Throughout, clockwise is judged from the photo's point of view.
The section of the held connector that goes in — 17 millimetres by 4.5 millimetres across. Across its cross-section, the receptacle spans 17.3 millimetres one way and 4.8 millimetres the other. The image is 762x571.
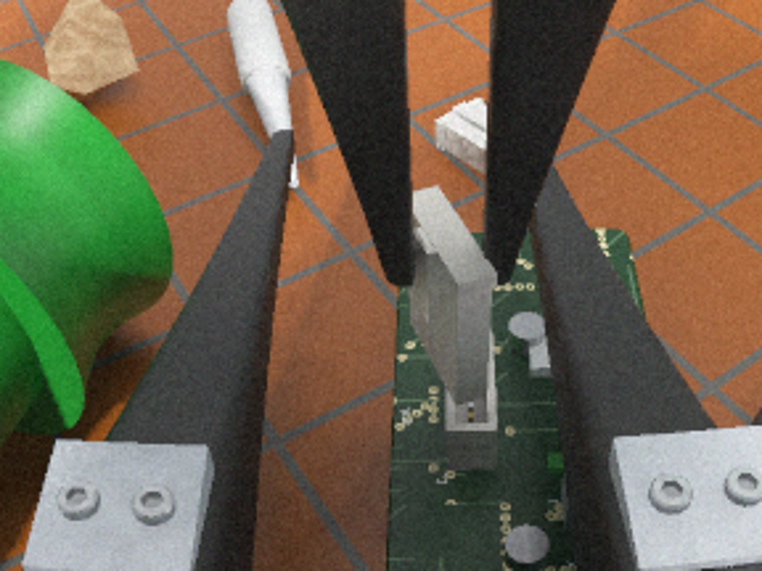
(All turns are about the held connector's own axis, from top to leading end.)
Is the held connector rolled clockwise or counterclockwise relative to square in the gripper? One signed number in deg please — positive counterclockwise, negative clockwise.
22.4

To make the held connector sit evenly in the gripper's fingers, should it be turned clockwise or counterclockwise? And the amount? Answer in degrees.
Clockwise, 22.4°

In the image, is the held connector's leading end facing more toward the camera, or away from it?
Away
